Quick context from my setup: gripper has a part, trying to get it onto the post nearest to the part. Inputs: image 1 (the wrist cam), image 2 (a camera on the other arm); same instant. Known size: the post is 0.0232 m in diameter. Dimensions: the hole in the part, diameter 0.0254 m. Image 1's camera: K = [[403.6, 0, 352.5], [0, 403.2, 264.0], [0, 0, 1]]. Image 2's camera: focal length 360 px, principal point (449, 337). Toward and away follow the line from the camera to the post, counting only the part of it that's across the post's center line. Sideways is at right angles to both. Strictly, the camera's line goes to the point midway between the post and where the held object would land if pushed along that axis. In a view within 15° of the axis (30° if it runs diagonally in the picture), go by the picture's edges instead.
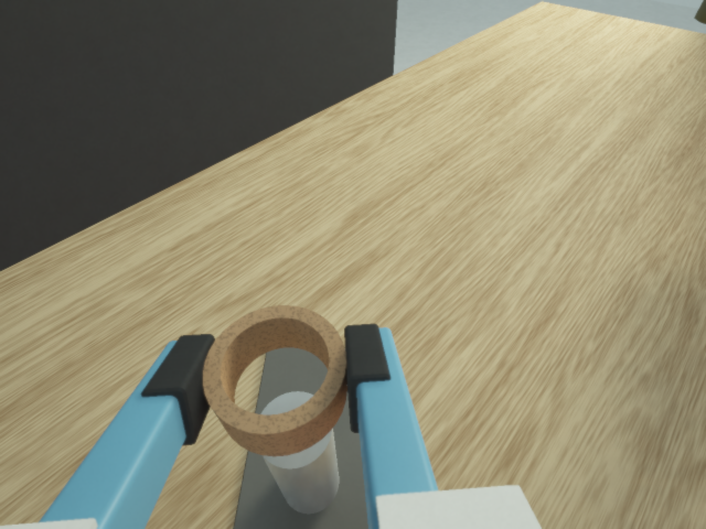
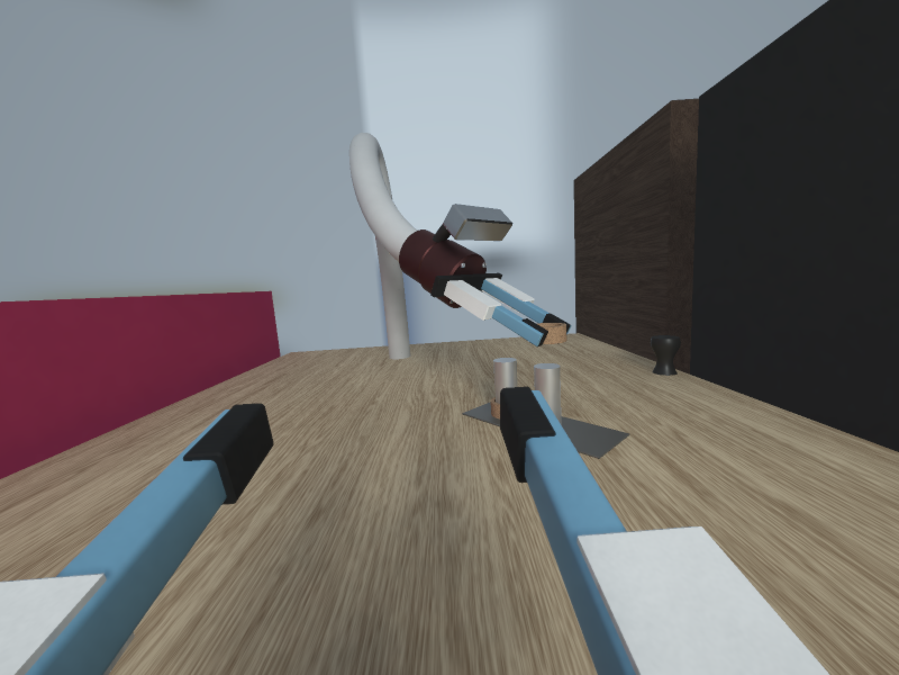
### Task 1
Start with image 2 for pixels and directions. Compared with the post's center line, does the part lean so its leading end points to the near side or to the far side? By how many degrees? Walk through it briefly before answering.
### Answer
If it were straight, the part would be seen about 80° from end-on
It's seen about 80° from end-on
Its top leans 80 - 80 = 0°
Answer: 0 deg
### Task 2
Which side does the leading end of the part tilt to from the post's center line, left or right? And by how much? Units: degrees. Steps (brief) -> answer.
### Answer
Leading end at (547, 341)
10 mm back along its center line: (547, 330)
If it were straight, that would be at (547, 330)
The difference has a component of 0.0 px left
At about 1.15 px/mm, that's 0.0 / 1.15 = 0.0 mm
Its top leans asin(0.0 / 10) = 0° that way
Answer: 0 deg
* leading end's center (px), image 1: (283, 389)
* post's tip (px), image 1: (294, 427)
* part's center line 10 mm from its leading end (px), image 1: (278, 371)
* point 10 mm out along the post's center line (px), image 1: (289, 414)
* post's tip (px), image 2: (546, 366)
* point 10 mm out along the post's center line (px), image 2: (546, 355)
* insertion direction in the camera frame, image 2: [0.07, 0.99, 0.15]
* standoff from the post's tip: 23.2 mm
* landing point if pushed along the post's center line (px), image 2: (548, 366)
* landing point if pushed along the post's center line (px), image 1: (294, 424)
